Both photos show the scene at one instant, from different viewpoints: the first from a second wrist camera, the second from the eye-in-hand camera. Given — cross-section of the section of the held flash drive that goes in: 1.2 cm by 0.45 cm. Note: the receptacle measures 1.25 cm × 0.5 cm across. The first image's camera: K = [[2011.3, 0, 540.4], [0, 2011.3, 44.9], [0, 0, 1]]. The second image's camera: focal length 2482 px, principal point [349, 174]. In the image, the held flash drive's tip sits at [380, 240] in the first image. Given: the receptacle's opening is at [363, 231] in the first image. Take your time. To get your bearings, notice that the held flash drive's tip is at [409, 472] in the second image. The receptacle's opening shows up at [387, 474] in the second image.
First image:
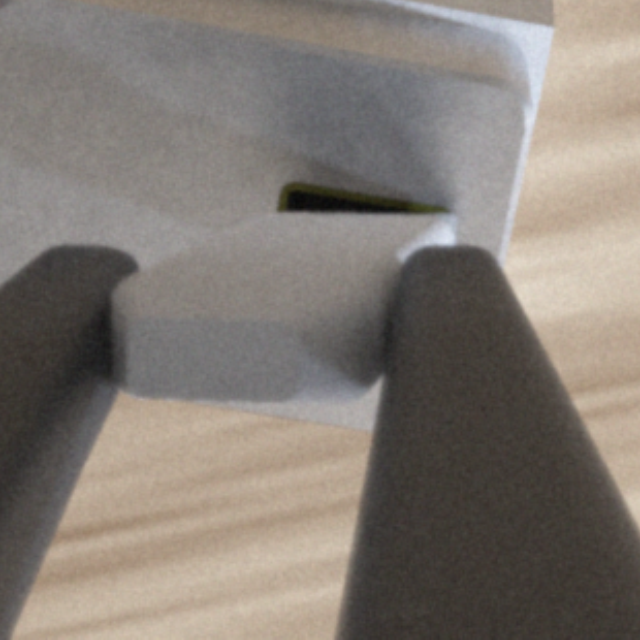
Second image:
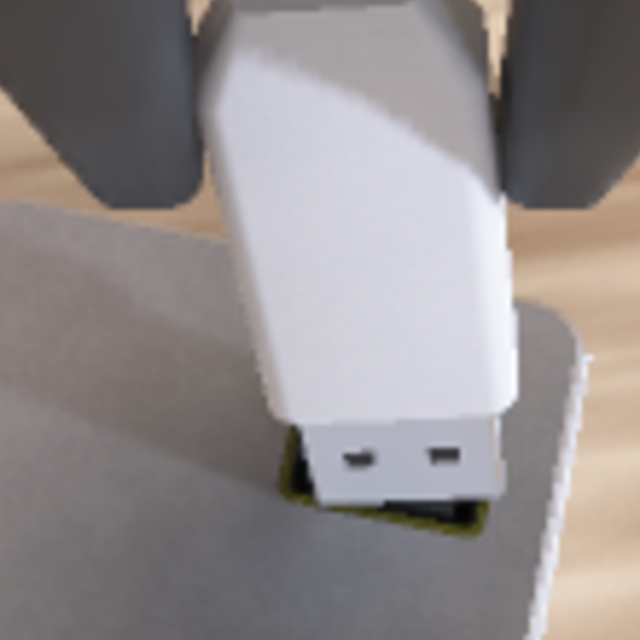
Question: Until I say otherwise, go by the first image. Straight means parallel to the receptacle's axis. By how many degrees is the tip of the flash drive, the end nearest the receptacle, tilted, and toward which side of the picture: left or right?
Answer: 10° to the right
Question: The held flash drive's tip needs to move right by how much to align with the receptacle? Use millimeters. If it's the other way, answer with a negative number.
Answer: -1
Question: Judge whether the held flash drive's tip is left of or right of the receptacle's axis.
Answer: right
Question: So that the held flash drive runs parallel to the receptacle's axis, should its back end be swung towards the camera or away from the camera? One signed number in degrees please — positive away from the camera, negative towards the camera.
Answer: 13
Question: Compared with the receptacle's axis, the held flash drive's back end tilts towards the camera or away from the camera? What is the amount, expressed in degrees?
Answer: 13 degrees towards
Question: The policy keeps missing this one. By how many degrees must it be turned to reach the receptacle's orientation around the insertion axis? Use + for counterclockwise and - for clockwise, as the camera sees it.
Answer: -11°
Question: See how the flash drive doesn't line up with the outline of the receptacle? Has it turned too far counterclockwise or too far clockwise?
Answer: counterclockwise
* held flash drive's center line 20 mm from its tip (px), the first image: [326, 279]
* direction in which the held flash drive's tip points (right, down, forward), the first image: [0.10, -0.03, 0.99]
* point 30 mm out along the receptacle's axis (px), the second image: [414, 326]
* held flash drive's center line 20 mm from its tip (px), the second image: [380, 300]
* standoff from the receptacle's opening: 1 mm
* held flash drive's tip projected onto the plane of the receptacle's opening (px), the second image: [408, 477]
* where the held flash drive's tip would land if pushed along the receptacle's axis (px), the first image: [381, 234]
